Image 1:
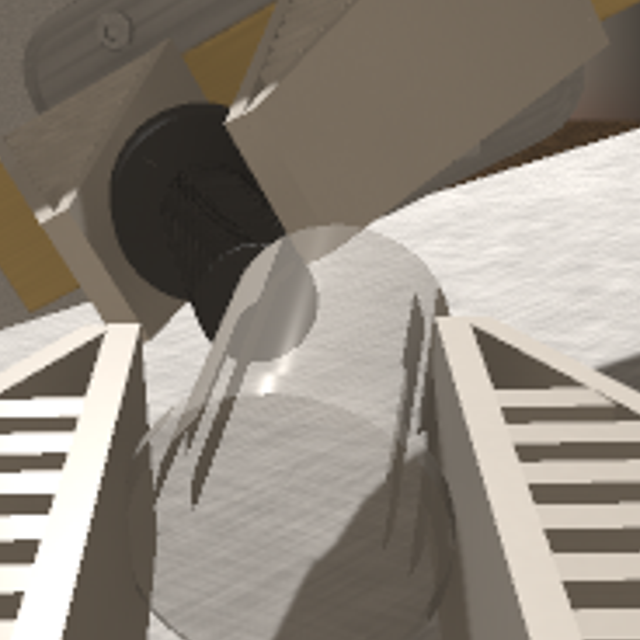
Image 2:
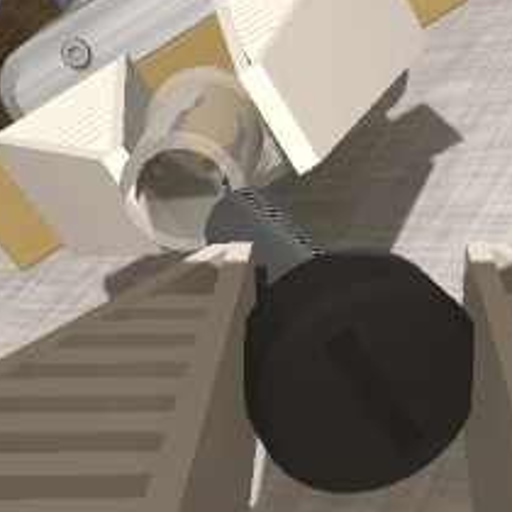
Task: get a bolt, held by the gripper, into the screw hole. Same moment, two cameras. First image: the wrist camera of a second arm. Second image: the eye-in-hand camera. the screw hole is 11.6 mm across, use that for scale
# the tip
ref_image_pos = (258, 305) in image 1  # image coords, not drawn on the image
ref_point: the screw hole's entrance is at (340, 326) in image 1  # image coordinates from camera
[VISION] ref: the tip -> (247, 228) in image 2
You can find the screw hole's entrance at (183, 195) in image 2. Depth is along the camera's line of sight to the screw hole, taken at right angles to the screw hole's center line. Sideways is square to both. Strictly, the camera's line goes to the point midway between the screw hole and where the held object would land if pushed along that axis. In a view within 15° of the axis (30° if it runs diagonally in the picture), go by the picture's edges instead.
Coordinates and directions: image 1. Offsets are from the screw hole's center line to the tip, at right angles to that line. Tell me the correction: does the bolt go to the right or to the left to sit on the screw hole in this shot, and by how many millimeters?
To the right, 6.2 millimeters
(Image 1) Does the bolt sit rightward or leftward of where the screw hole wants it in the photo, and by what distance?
Leftward, 6.2 mm
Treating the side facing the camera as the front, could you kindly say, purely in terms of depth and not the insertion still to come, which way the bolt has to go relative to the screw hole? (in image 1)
Toward the front
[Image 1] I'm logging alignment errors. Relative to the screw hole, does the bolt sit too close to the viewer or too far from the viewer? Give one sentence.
It sits too far from the viewer.
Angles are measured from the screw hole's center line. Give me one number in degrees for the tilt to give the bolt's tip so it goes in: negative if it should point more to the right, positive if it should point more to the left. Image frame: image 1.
+14.9°
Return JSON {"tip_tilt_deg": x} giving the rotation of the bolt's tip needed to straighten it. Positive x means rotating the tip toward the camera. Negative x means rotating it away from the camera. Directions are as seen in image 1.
{"tip_tilt_deg": -13.5}
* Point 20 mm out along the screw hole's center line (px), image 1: (369, 218)
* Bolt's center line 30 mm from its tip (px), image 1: (212, 216)
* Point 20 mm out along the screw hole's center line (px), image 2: (153, 263)
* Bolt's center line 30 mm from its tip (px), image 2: (336, 342)
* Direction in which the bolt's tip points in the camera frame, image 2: [-0.37, -0.42, 0.83]
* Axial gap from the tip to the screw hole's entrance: 11.4 mm
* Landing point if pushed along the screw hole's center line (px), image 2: (256, 192)
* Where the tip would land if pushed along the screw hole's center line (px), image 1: (231, 372)
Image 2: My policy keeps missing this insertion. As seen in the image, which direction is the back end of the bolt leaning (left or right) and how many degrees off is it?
Right, 17.7 degrees
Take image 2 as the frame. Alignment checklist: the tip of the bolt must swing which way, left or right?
right
